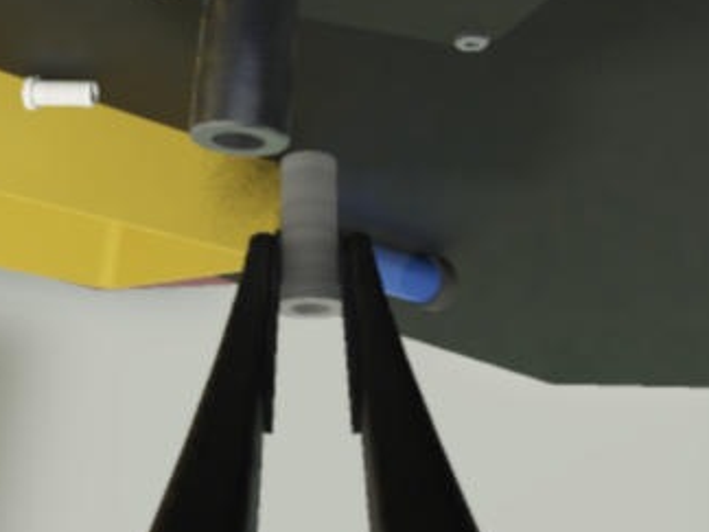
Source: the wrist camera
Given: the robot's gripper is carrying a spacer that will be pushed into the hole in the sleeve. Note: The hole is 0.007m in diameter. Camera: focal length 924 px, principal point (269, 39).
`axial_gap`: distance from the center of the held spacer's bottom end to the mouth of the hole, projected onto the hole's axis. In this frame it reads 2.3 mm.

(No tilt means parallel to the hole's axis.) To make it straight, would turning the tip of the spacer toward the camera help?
Yes

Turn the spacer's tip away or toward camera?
toward

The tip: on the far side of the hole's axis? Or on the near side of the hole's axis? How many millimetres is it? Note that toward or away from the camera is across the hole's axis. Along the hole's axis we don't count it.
1.0 mm to the near side

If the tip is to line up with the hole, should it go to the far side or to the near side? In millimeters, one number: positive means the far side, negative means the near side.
1.0

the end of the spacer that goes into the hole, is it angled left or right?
left

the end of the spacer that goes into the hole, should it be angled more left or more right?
right
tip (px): (308, 162)
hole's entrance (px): (238, 141)
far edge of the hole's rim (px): (239, 150)
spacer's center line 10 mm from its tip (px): (309, 240)
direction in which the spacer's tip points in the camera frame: [0.01, -0.86, 0.51]
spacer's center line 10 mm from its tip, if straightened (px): (303, 242)
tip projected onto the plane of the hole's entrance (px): (309, 144)
